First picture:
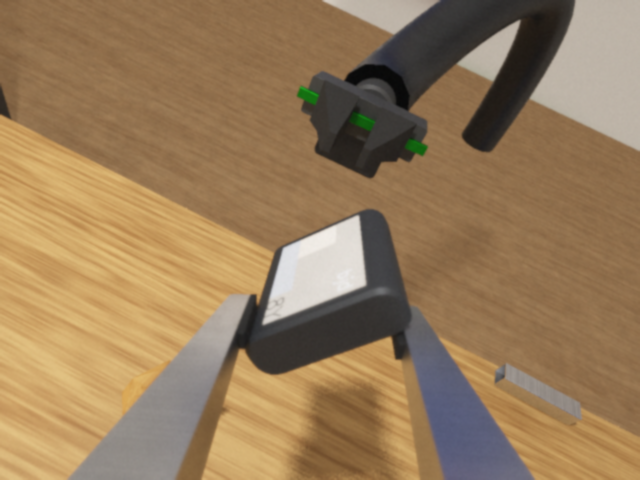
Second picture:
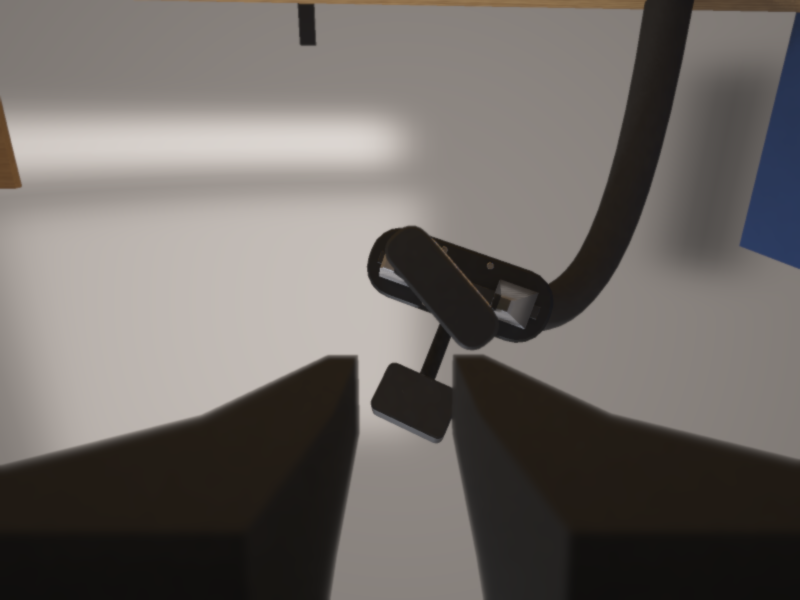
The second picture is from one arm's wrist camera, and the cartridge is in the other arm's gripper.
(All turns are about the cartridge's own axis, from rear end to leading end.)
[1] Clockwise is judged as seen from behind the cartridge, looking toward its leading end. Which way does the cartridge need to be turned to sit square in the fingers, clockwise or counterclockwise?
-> Clockwise
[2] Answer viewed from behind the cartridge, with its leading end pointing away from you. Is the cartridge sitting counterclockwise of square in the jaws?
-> Yes
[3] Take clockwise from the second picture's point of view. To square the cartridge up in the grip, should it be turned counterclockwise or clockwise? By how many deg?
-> Counterclockwise, 30°
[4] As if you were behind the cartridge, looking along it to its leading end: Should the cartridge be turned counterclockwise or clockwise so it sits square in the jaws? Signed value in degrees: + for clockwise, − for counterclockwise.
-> 30
